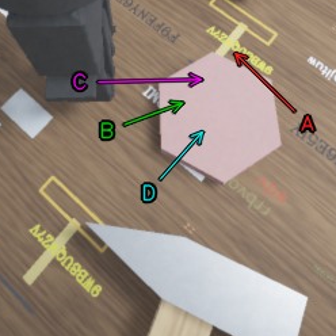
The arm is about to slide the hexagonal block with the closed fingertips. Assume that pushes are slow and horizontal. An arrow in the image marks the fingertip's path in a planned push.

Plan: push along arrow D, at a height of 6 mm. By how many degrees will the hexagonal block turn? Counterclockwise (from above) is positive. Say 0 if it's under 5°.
0
